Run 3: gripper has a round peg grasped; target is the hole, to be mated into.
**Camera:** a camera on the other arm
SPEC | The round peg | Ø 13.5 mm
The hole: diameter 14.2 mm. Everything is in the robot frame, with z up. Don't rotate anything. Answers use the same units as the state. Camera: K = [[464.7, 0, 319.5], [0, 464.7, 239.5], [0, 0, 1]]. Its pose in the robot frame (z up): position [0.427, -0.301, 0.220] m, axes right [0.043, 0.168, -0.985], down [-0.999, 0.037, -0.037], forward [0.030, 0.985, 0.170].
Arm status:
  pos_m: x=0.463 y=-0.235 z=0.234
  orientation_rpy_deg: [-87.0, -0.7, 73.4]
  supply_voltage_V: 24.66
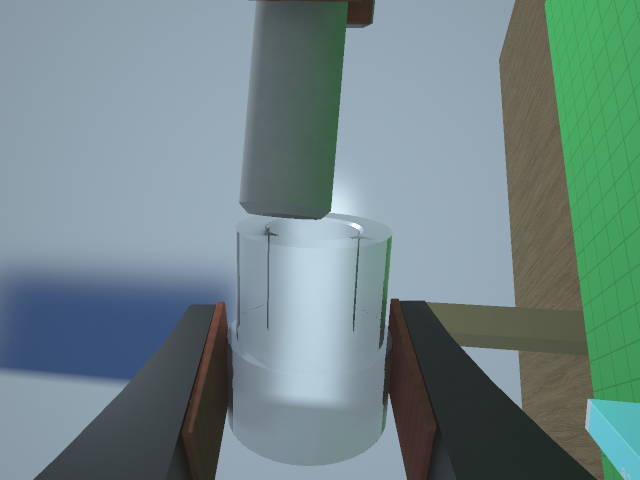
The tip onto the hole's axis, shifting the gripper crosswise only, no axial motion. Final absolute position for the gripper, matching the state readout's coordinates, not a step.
x=0.464 y=-0.232 z=0.230
